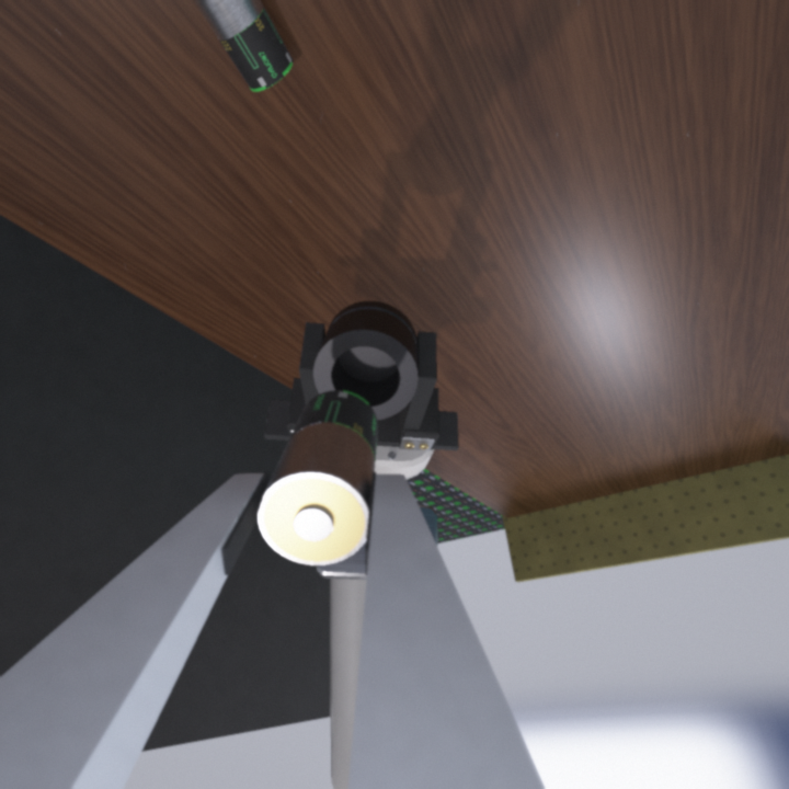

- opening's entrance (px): [365, 378]
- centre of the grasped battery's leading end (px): [339, 426]
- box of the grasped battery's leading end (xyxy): [300, 390, 378, 460]
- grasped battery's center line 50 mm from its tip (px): [314, 521]
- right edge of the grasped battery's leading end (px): [377, 433]
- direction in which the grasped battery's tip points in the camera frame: [0.00, -0.37, 0.93]
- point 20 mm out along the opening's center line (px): [360, 406]
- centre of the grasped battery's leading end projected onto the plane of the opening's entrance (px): [349, 381]
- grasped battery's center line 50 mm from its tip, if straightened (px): [310, 549]
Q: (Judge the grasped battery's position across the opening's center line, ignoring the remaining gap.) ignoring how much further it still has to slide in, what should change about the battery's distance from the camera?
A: make it closer
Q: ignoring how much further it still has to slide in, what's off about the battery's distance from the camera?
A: it's too far
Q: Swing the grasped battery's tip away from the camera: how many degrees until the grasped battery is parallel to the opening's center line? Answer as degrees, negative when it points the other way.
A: -10.2
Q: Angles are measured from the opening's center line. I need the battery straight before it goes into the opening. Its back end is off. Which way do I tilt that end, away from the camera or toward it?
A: Away from the camera.
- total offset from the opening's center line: 6 mm
